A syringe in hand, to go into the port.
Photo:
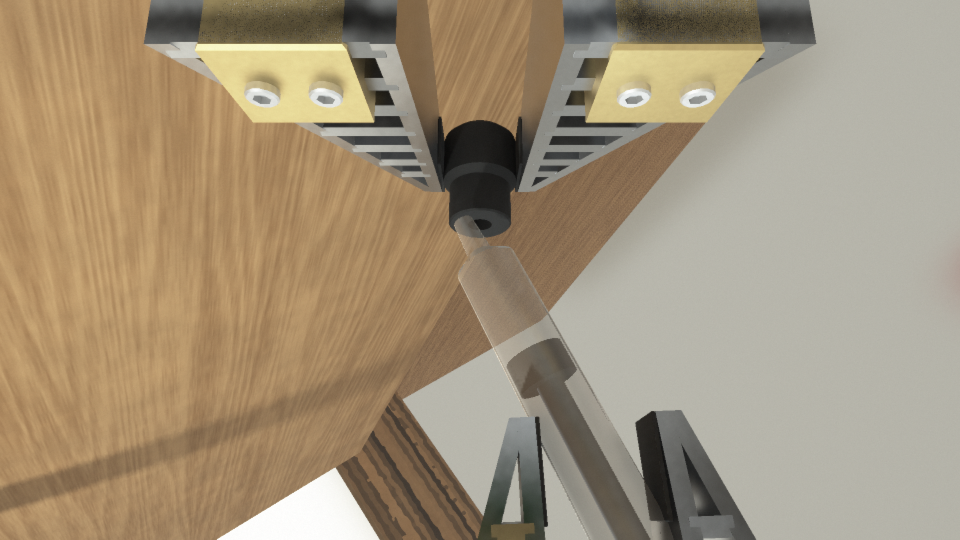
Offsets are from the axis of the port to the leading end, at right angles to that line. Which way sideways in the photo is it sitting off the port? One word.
left

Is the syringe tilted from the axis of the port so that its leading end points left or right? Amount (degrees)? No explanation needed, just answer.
Left, 25°

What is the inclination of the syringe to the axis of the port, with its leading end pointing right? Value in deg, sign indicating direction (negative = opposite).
-25

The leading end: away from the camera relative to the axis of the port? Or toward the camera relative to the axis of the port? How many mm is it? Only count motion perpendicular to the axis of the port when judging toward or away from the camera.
Toward, 9.9 mm

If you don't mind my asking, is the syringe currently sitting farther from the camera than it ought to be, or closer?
closer

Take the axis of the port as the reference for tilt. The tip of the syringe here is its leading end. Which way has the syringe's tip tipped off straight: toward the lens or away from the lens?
Away from the lens, by 7°.

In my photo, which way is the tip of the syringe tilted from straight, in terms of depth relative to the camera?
Away from the camera

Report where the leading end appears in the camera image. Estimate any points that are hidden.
(463, 222)

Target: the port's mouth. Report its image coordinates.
(480, 224)

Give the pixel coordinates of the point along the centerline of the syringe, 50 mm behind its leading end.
(582, 446)

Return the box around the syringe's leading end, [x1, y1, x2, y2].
[454, 215, 471, 228]

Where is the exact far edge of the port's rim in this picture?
(479, 230)

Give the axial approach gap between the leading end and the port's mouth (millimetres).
4.6 mm

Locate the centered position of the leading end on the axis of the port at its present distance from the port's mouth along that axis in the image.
(480, 242)

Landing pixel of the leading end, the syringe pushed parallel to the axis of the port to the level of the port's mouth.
(463, 202)
